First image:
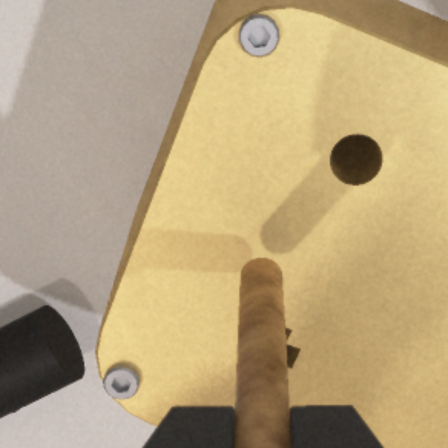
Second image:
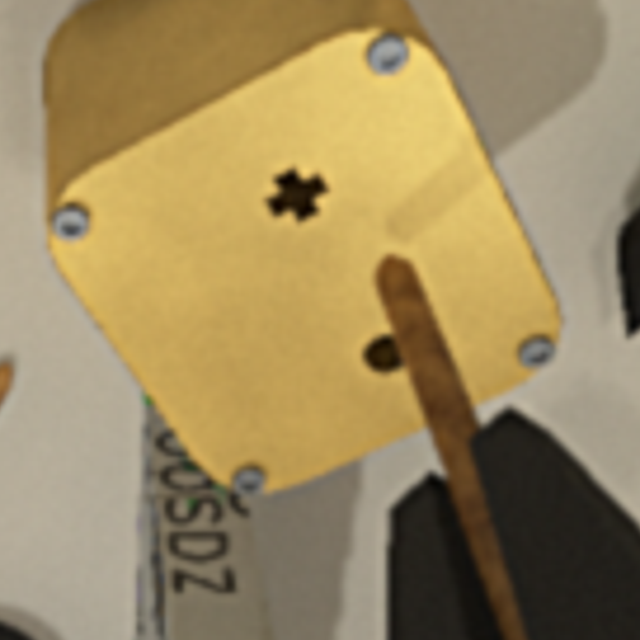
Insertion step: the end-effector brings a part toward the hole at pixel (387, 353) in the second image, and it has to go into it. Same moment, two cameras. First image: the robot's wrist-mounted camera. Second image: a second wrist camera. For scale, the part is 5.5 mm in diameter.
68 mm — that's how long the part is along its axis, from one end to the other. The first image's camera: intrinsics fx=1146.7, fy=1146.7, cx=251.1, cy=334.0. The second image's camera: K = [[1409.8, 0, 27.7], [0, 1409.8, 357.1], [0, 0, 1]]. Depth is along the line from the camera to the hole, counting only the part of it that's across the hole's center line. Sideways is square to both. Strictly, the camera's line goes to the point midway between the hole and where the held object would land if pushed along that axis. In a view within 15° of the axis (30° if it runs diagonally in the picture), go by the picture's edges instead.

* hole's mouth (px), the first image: [356, 159]
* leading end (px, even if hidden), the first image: [261, 268]
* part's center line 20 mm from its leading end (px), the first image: [261, 331]
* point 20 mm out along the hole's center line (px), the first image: [369, 208]
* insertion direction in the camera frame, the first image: [0.01, -0.41, 0.91]
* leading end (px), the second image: [389, 262]
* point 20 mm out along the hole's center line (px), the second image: [420, 444]
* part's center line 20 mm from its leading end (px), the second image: [424, 352]
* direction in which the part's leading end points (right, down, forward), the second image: [0.00, -0.58, 0.81]
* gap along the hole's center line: 4.6 mm
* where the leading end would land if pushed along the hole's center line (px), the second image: [382, 243]
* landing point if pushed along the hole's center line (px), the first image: [261, 255]

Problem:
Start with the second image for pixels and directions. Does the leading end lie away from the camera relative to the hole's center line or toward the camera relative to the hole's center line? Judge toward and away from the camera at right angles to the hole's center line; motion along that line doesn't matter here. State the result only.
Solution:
toward

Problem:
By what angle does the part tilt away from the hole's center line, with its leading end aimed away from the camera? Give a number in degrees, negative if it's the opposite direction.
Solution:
0

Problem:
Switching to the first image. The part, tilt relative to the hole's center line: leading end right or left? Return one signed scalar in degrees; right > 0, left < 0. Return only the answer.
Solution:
0
